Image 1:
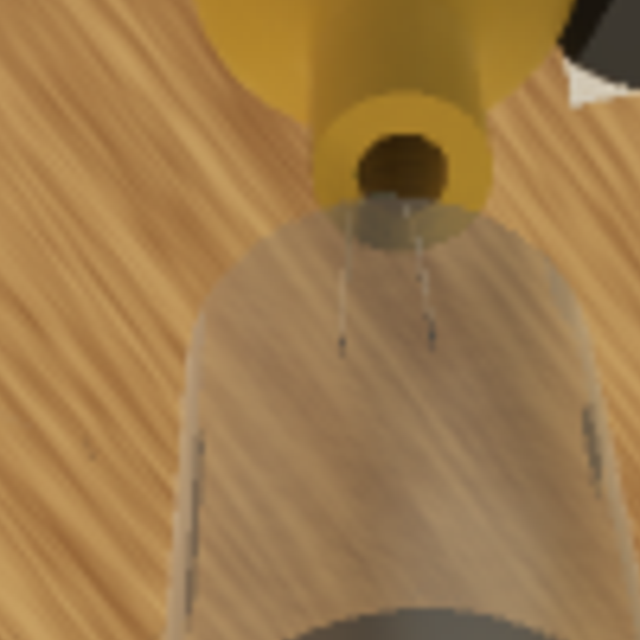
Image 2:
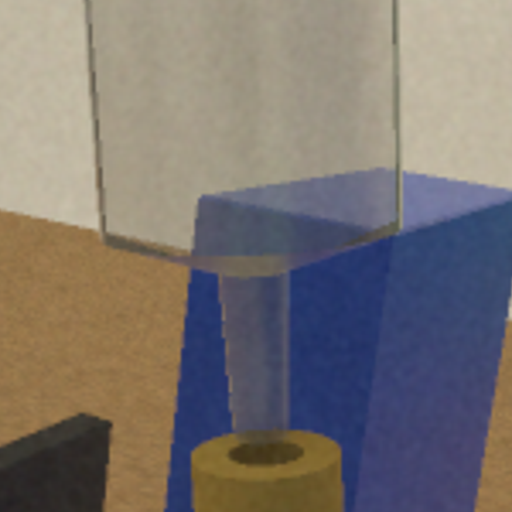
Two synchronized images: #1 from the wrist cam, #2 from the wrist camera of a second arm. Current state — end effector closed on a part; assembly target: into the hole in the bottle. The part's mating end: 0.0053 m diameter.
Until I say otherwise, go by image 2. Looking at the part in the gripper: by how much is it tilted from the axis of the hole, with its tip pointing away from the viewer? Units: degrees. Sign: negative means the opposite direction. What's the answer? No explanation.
0

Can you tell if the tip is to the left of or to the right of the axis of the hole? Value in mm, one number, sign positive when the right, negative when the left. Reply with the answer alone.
-0.3

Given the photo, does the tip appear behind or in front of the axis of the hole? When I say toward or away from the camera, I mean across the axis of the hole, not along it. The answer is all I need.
Behind

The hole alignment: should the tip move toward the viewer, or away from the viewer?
Toward

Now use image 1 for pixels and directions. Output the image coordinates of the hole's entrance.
(402, 173)

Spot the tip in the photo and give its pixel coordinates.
(380, 221)

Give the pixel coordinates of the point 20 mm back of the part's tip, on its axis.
(393, 421)

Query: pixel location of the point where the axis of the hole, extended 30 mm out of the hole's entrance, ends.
(429, 490)

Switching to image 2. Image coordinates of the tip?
(261, 435)

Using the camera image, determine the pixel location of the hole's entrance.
(265, 452)

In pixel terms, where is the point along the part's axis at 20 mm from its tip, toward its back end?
(249, 172)

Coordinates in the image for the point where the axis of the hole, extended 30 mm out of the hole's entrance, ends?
(246, 32)

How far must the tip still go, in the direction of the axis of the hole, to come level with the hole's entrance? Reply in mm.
0.1 mm

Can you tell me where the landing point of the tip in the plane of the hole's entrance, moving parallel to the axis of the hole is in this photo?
(261, 437)

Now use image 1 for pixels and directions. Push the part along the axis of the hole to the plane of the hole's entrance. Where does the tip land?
(380, 220)

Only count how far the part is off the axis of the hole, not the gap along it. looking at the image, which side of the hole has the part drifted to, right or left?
left
